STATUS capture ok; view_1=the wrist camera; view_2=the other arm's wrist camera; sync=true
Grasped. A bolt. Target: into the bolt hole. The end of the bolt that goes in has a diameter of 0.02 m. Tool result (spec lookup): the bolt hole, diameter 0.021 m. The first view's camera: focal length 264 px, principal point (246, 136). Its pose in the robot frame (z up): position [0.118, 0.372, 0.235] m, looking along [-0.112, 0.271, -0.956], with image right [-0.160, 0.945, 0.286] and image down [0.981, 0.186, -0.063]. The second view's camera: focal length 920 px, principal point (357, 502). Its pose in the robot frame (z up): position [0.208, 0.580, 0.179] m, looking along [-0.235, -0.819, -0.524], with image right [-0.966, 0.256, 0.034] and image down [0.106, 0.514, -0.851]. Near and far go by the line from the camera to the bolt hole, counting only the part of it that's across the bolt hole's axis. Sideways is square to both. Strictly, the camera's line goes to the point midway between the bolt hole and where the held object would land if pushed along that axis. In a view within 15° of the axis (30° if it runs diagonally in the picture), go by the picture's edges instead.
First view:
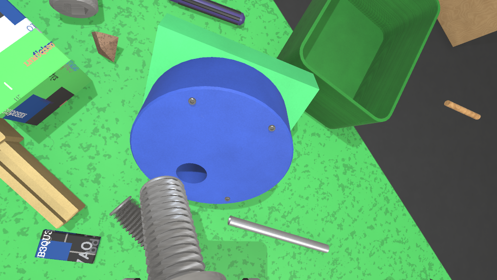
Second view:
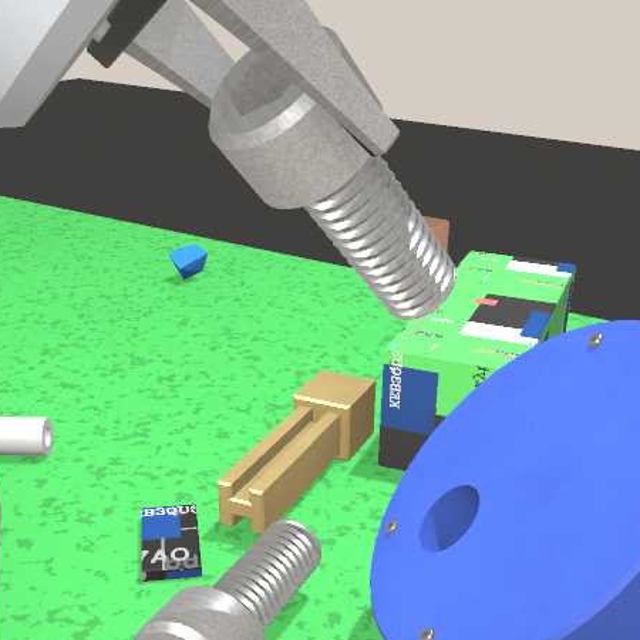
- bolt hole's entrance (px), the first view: (191, 173)
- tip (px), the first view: (162, 189)
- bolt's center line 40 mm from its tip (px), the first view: (177, 275)
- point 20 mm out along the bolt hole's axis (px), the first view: (186, 198)
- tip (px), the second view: (421, 288)
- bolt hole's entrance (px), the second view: (448, 518)
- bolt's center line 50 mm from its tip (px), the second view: (311, 140)
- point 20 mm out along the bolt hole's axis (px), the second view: (396, 476)
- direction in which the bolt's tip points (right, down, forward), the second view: [0.50, 0.43, 0.75]
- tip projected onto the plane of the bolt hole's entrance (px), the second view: (532, 396)
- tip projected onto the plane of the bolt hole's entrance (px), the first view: (180, 128)

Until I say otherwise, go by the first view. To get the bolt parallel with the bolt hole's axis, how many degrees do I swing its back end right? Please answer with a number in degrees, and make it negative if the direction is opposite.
-20

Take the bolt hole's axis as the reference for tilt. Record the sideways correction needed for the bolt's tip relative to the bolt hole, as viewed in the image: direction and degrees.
Right, 20°

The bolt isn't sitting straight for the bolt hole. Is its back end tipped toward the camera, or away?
Toward

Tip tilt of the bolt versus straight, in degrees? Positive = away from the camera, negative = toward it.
+7°

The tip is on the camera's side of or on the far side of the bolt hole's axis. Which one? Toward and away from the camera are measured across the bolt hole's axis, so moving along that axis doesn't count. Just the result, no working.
camera's side
